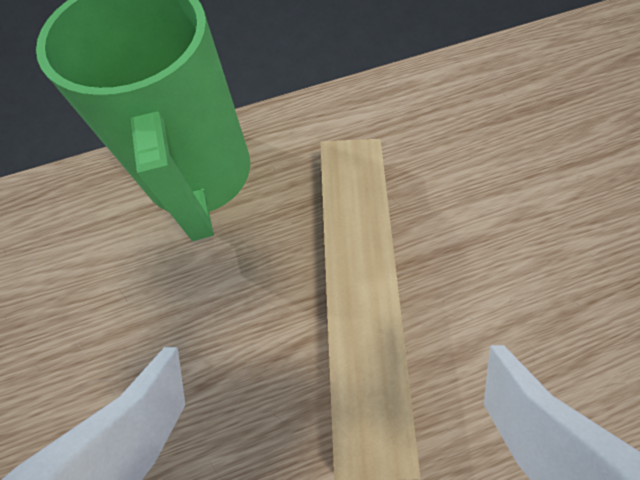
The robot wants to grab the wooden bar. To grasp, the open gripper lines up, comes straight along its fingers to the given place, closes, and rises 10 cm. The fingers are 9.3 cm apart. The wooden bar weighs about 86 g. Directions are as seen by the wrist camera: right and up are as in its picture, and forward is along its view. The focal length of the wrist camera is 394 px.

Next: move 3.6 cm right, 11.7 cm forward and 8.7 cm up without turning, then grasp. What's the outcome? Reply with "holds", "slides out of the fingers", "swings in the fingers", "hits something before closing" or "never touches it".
holds

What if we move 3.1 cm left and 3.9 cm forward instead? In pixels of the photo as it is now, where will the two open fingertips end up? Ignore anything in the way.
(138, 344) and (367, 342)

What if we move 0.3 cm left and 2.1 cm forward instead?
(195, 356) and (454, 355)

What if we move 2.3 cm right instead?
(254, 377) and (561, 376)

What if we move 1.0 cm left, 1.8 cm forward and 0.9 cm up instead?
(172, 334) and (436, 332)

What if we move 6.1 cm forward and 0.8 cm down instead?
(228, 348) and (429, 347)

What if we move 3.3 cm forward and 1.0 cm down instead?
(211, 373) and (450, 372)

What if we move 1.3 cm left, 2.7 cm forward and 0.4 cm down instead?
(172, 363) and (421, 362)

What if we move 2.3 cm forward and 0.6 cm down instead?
(203, 373) and (460, 372)
